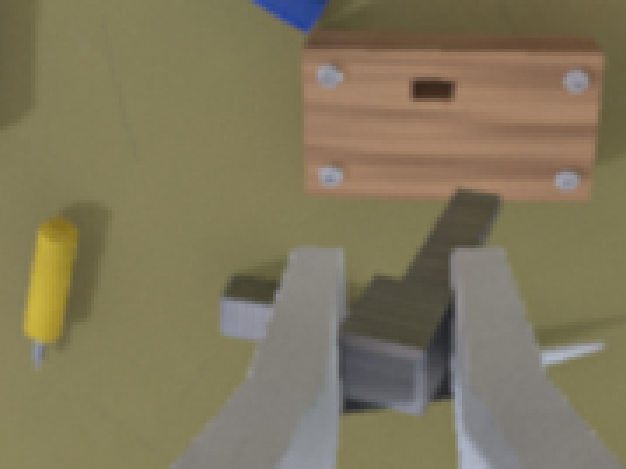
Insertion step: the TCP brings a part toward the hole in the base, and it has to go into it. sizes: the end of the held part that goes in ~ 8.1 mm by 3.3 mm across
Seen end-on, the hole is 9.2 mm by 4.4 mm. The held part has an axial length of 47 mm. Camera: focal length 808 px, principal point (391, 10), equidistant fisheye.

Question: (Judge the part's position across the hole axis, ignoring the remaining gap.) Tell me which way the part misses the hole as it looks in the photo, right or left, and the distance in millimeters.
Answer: Right, 6.6 millimeters
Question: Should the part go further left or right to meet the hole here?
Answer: left
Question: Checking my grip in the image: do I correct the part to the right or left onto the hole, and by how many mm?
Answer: Left, 6.6 mm
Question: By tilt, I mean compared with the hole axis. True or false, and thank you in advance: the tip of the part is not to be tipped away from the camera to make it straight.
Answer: False
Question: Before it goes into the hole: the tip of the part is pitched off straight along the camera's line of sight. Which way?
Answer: Toward the lens
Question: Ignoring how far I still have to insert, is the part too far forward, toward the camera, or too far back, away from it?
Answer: It's too far back.
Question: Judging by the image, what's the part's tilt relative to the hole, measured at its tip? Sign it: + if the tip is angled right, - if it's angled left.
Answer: 18.7°
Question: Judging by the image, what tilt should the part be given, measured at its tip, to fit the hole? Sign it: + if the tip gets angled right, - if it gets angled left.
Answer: -18.7°
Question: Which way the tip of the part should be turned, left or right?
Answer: It should be turned to the left.
